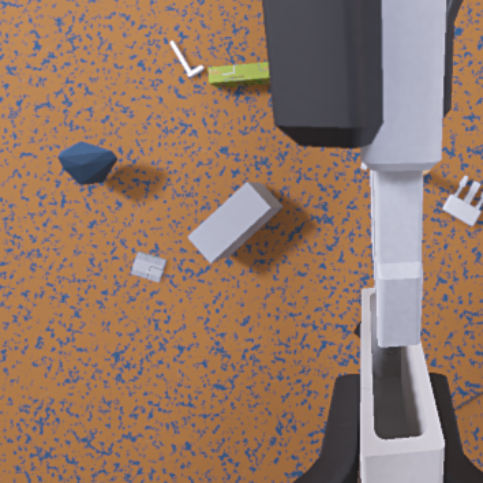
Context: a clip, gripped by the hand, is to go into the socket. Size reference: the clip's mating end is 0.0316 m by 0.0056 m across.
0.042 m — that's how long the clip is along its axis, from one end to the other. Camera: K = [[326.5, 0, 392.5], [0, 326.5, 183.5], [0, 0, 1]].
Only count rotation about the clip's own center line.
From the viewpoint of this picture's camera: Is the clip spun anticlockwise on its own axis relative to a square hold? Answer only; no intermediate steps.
Yes

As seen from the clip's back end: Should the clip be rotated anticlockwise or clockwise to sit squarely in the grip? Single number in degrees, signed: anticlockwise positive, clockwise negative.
-24

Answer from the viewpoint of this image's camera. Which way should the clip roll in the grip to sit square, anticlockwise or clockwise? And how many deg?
24° clockwise

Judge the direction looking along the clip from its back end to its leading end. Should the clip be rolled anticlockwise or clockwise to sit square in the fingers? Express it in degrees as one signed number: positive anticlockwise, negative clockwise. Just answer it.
-24
